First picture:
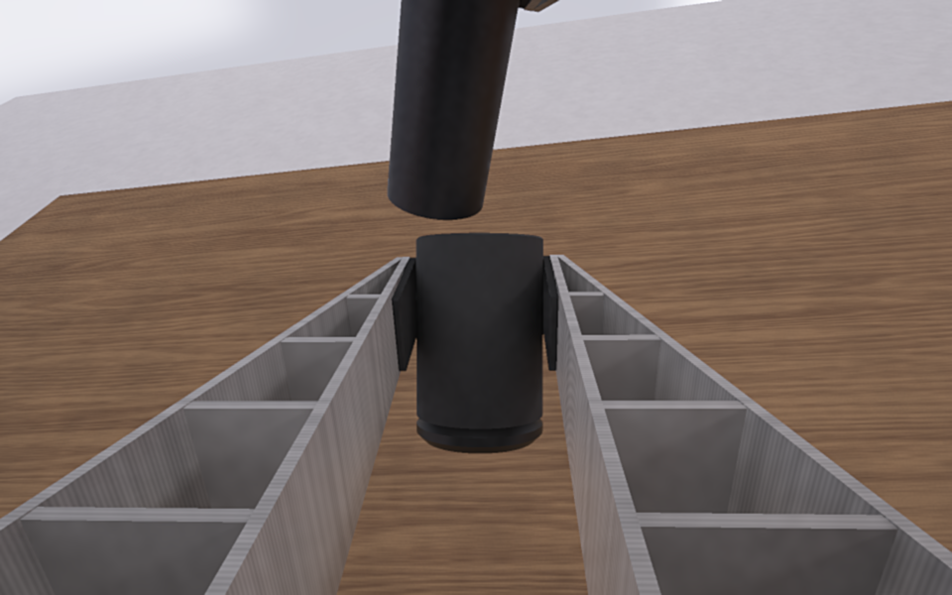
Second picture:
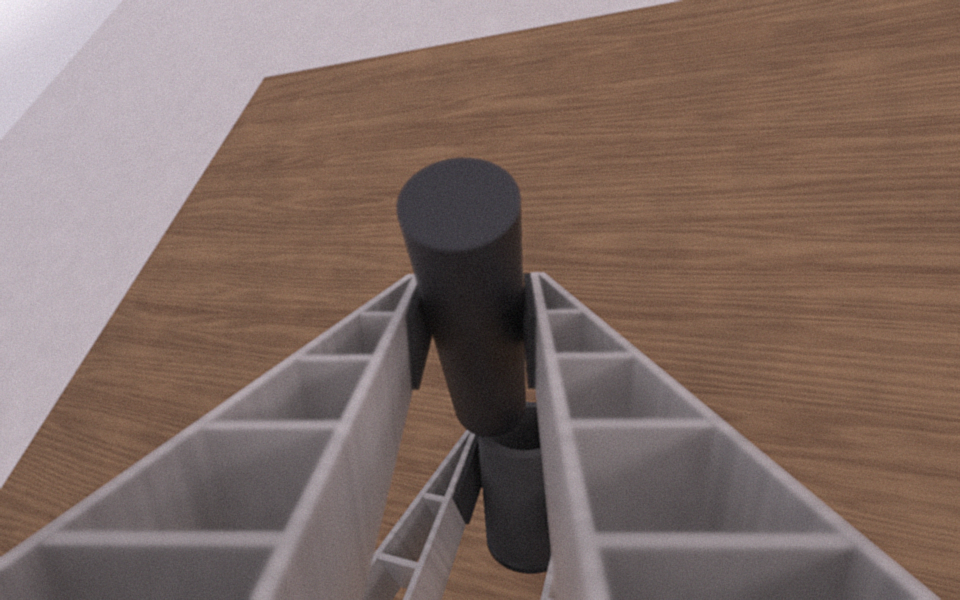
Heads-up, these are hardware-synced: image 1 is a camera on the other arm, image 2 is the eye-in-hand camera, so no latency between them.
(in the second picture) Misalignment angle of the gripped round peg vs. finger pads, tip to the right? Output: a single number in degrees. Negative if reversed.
2
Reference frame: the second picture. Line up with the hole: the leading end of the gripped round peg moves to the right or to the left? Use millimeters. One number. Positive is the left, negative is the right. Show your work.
Tip at (489, 402), hole at (525, 427)
Gap along the axis ≈ 8.4 mm
Pushed straight in, it lands at (491, 427)
Its miss has a component of 33.7 px to the left
Scale that way ≈ 3.48 px/mm
Offset = 33.7 / 3.48 = 9.7 mm
Answer: -9.7
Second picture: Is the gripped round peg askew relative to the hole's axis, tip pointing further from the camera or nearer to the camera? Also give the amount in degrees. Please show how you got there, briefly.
If it were straight, the gripped round peg would be seen about 58° from end-on
It's seen about 23° from end-on
Its tail end leans 58 - 23 = 35° nearer to the camera, so its tip points further from the camera
Answer: further, 35°
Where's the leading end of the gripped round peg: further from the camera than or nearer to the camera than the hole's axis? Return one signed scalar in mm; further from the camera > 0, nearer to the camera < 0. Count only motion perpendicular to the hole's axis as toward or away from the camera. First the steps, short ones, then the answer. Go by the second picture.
The second picture: tip at (489, 402), hole at (525, 427)
The first picture: tip at (435, 197), hole at (479, 238)
Let g be the gap along the axis, d the offset away from the second picture's camera, and s the offset to the right in the second picture
s ≈ -9.7 mm
In the second picture it looks 7.0 mm out along the axis: 0.82 g + 0.57 d + 0.02 s = 7.0
In the first picture it looks 8.6 mm out along the axis: 1.0 g - 0.08 d - 0.02 s = 8.6
Solving: g = 8.4 mm, d = 0.5 mm
Answer: 0.5
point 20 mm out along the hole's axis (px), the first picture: (479, 145)
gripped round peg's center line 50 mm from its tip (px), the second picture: (474, 307)
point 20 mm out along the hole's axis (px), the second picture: (522, 365)
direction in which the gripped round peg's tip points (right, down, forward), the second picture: [0.08, 0.55, 0.83]
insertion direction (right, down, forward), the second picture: [0.06, 0.92, 0.38]
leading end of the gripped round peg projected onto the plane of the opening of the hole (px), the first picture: (435, 237)
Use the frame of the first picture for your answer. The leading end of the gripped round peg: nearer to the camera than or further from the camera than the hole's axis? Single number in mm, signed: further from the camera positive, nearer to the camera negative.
-2.1
